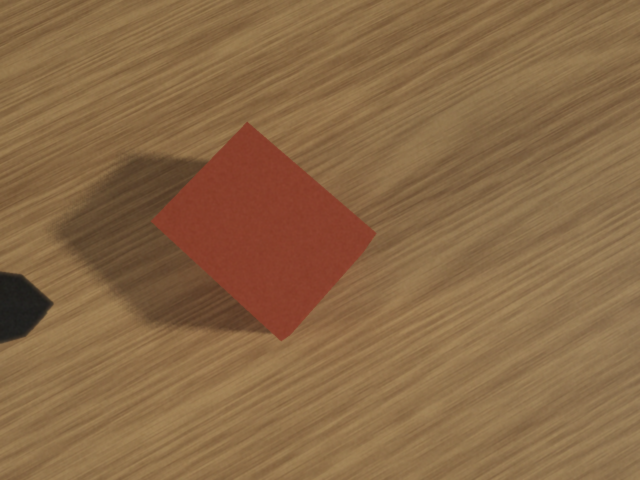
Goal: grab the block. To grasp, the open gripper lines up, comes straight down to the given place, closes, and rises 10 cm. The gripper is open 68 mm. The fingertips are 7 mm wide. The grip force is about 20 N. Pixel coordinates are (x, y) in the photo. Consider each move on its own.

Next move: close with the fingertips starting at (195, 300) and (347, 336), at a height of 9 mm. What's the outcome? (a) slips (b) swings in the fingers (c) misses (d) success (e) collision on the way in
a

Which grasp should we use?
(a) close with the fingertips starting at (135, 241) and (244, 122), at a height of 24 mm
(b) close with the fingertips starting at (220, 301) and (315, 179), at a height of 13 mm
(b)

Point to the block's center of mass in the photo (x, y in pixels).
(270, 238)

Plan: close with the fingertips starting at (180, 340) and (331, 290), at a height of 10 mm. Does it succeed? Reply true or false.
false

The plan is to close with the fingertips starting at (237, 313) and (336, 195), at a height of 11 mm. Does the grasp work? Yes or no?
Yes

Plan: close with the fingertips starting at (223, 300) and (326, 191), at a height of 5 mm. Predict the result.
It's held firmly, and lifts cleanly.

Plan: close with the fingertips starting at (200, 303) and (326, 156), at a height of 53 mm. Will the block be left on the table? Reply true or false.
true

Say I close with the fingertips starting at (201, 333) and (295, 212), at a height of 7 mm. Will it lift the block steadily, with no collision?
No.

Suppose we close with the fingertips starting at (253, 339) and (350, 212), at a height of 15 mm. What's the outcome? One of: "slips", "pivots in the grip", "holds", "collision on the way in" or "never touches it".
holds

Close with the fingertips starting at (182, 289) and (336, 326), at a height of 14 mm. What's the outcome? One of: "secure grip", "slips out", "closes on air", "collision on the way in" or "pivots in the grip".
slips out
